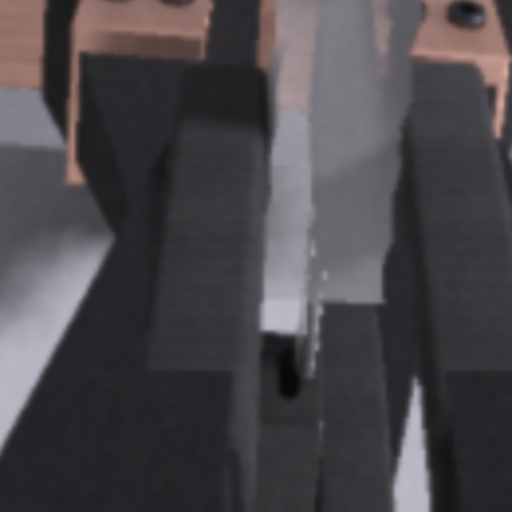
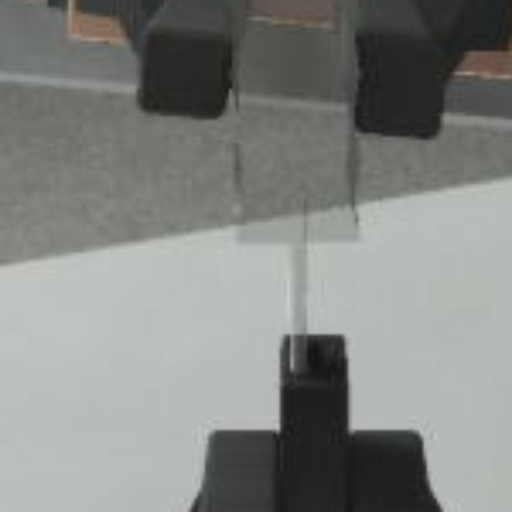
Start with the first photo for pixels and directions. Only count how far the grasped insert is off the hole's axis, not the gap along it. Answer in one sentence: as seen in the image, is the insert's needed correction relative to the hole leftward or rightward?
Its needed correction is leftward.

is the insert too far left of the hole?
no

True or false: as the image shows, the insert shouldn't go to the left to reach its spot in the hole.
False

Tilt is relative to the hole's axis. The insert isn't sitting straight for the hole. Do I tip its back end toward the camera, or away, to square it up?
Away

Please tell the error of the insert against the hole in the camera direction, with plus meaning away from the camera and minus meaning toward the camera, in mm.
+1.6 mm

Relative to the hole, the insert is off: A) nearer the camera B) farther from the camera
B
